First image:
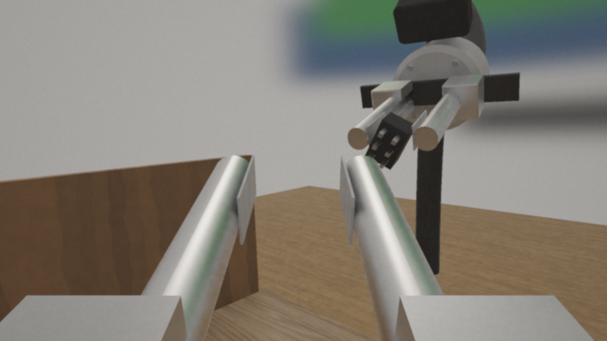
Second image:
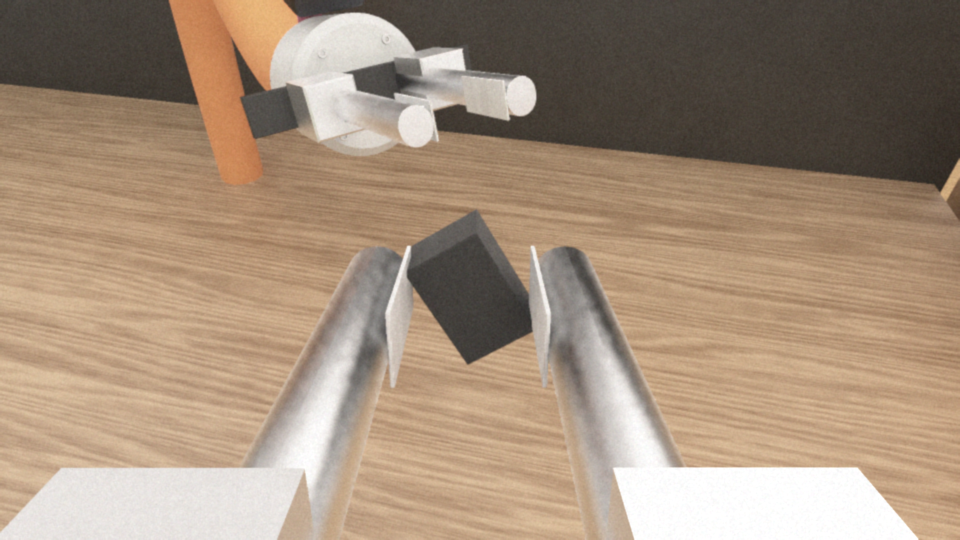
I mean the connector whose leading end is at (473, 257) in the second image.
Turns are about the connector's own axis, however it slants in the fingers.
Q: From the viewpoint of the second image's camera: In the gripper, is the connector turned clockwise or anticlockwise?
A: anticlockwise
